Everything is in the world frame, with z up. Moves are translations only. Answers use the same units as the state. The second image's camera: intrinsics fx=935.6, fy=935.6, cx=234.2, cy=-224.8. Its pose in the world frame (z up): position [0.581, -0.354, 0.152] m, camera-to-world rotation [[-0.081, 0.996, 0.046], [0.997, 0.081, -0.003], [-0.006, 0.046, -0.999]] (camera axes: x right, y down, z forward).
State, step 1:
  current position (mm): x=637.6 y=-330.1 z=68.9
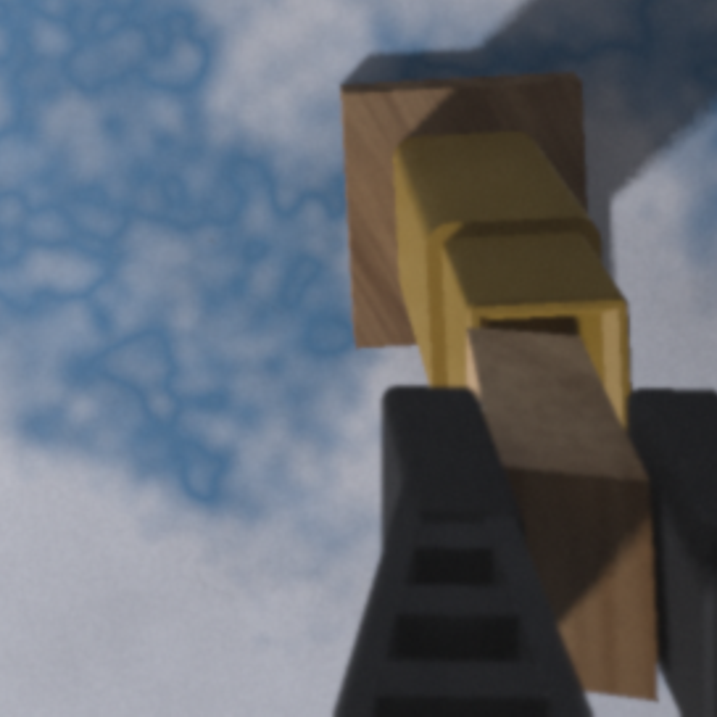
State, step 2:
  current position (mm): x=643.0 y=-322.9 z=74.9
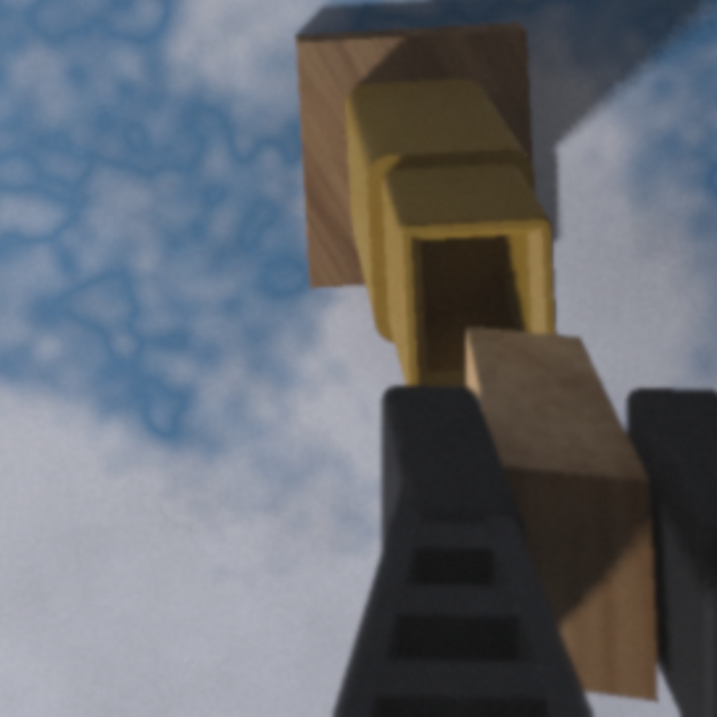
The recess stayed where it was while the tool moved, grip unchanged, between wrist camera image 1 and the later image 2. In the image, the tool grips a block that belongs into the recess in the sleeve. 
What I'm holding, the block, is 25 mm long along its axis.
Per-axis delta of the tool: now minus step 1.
x=5.4 y=7.2 z=6.0
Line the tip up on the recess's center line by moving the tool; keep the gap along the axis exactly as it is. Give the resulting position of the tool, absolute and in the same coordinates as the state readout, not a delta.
x=642.2 y=-323.7 z=74.9
